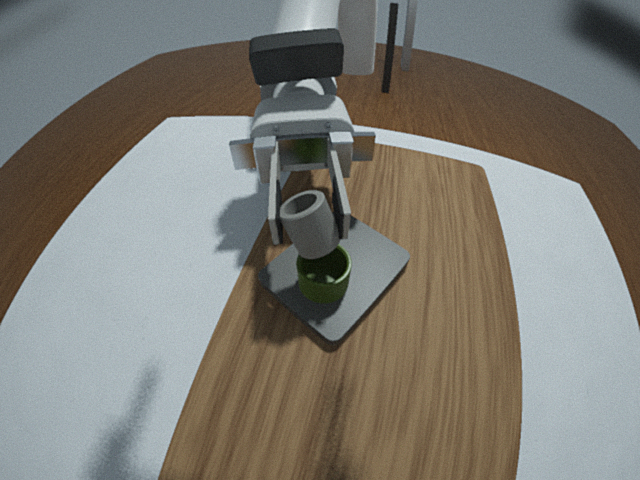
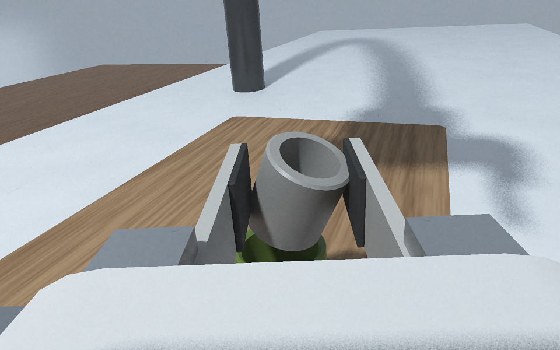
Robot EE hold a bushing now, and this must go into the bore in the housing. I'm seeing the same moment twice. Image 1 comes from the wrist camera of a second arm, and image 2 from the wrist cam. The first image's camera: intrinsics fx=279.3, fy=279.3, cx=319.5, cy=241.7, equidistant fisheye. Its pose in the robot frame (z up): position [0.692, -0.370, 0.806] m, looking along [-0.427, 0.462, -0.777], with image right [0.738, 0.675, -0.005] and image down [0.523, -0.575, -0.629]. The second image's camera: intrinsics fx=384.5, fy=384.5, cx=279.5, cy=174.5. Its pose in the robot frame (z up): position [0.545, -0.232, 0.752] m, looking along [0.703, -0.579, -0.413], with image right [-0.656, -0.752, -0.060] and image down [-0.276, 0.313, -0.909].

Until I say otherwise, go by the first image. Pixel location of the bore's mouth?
[323, 261]
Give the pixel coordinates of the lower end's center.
[319, 242]
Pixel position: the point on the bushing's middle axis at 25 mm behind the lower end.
[300, 205]
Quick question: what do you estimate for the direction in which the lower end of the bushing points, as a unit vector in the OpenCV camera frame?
[0.36, 0.74, 0.57]
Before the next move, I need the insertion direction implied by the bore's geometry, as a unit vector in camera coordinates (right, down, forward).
[0.00, 0.63, 0.78]
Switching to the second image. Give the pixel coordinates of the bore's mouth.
[279, 244]
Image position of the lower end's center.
[284, 219]
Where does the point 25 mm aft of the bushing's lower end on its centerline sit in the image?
[309, 159]
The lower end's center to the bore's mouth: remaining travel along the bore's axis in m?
0.0126 m
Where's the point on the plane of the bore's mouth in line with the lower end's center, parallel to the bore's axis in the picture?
[286, 251]
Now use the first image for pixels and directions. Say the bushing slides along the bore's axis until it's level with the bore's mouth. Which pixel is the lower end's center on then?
[319, 256]
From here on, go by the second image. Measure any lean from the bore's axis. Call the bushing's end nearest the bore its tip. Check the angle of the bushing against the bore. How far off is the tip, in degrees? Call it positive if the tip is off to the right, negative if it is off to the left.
-18.7°
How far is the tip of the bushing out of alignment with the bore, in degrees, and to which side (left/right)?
18.7 degrees, left
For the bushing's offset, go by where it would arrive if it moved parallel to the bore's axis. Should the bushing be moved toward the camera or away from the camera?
away from the camera
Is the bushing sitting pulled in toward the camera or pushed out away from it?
Pulled in toward the camera, 4.3 mm.
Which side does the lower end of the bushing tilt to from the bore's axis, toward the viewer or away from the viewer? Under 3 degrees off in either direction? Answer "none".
away
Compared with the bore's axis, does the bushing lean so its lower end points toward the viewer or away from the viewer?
away
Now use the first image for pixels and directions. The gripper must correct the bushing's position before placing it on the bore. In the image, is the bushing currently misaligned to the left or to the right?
To the left
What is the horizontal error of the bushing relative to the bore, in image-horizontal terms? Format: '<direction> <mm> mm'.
left 2.7 mm
